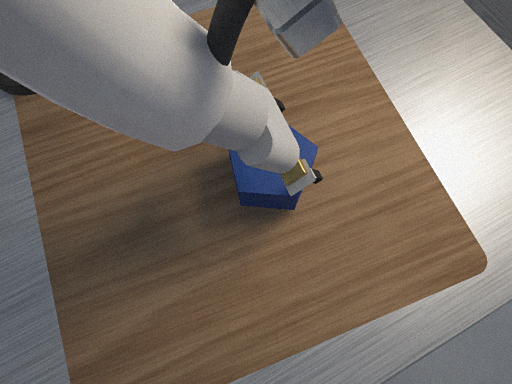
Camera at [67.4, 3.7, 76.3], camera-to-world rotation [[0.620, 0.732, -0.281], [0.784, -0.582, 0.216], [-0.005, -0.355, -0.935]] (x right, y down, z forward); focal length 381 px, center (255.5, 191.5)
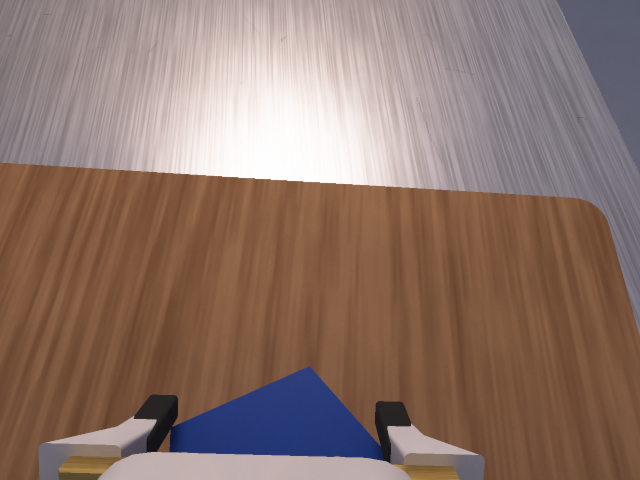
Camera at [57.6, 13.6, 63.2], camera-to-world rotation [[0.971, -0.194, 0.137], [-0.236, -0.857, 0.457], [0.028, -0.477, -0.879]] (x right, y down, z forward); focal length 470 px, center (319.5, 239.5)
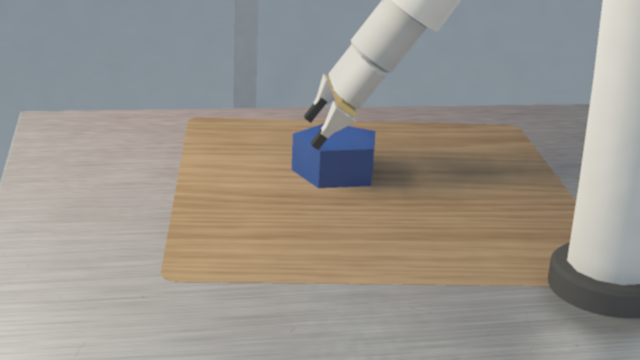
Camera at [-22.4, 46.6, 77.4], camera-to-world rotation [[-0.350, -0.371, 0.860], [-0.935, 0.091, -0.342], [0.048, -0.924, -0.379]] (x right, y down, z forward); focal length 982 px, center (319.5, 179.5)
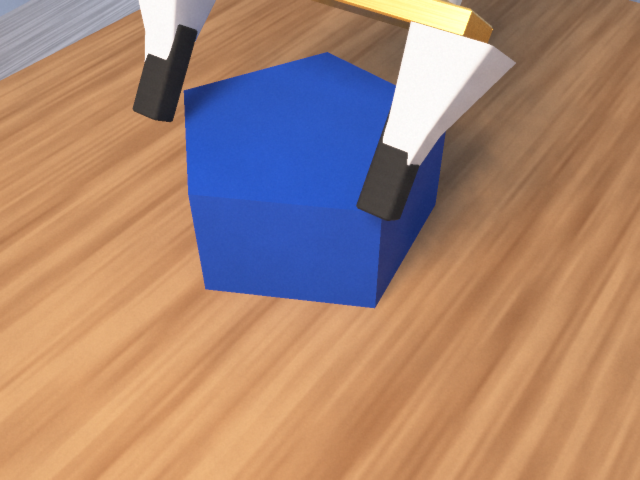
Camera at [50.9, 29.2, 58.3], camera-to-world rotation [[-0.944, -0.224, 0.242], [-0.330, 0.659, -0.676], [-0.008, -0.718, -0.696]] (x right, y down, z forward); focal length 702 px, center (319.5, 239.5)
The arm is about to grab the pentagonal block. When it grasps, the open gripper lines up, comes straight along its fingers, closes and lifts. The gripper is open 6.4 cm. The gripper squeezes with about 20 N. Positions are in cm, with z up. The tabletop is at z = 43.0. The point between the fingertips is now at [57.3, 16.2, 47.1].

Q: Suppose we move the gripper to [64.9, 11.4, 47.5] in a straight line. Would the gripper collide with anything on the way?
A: No
